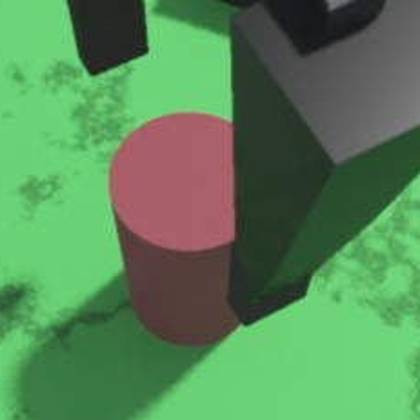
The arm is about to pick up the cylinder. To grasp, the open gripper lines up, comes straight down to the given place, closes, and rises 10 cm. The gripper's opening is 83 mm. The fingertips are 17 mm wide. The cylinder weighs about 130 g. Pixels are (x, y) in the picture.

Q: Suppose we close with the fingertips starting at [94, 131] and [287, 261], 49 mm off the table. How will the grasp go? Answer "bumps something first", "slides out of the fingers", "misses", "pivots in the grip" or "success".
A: success
